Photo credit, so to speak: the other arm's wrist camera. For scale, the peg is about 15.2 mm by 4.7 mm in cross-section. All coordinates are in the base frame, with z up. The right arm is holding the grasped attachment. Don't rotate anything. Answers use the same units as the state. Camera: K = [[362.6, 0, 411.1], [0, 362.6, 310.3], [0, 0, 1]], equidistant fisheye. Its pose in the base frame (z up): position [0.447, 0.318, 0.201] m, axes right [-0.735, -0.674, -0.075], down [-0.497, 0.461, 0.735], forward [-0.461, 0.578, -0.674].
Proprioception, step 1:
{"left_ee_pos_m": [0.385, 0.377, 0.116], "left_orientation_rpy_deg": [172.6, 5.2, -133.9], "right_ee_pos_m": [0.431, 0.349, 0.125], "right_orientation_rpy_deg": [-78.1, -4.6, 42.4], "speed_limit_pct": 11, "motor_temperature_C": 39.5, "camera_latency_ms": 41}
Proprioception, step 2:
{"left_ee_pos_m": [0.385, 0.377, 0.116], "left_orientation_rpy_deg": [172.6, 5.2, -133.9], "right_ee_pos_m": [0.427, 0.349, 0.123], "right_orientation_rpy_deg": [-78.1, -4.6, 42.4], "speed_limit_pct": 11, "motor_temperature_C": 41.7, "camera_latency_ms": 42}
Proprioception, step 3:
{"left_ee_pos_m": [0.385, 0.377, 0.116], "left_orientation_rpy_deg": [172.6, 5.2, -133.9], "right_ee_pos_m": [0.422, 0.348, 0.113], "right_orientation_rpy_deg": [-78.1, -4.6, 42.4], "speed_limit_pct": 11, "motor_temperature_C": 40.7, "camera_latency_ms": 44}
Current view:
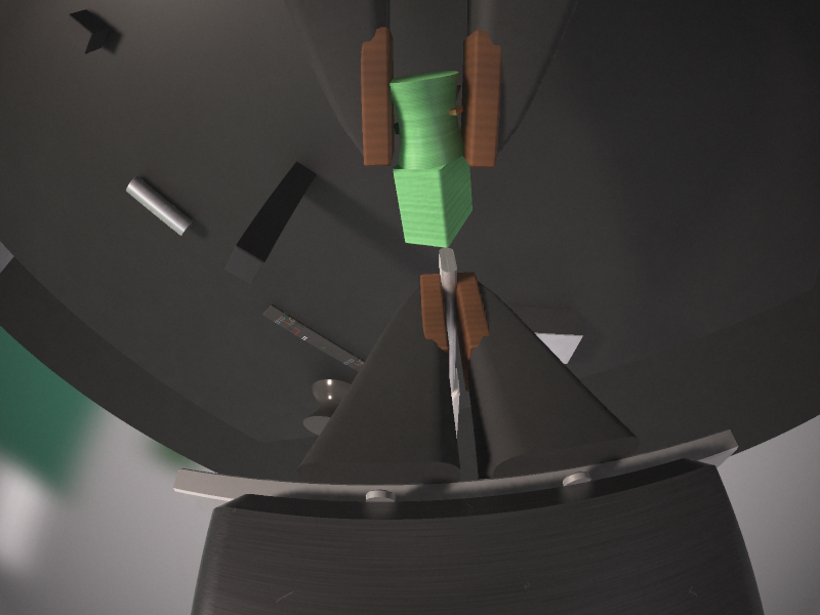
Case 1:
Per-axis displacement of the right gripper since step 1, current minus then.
[-0.009, -0.001, -0.012]

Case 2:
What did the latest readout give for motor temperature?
40.7 C

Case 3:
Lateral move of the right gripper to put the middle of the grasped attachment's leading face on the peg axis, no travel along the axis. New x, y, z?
[0.421, 0.347, 0.112]
